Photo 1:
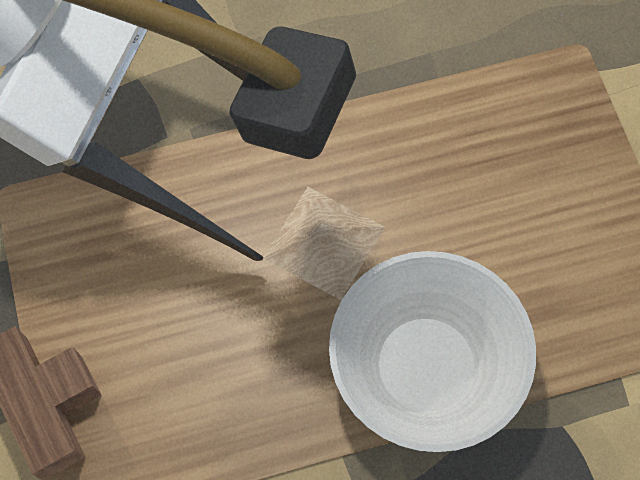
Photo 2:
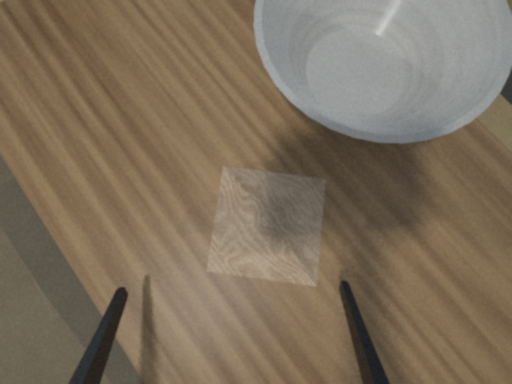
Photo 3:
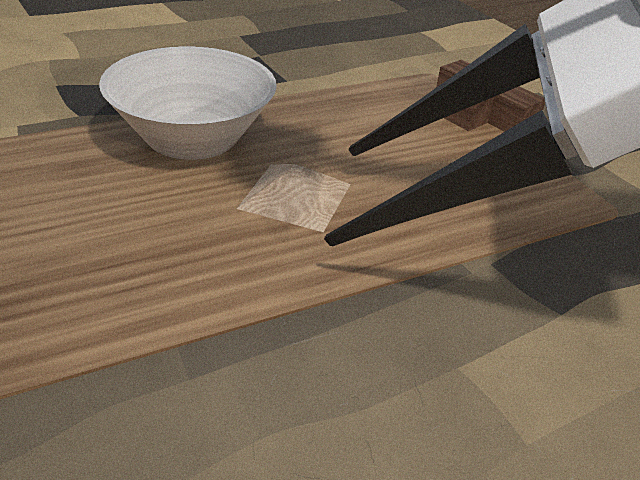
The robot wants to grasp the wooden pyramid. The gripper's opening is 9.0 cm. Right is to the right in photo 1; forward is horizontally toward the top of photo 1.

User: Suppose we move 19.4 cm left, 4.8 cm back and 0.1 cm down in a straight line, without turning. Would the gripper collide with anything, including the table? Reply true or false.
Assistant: false
